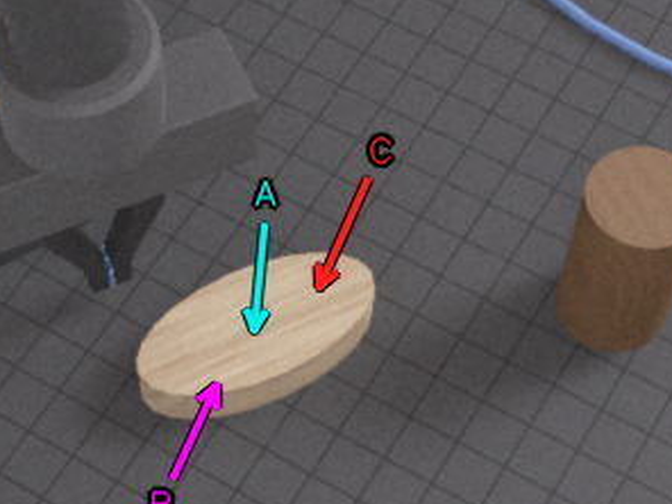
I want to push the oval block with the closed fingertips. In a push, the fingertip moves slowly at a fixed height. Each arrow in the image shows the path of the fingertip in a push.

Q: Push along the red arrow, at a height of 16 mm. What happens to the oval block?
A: It slides, and turns clockwise by about 10° (seen from above).
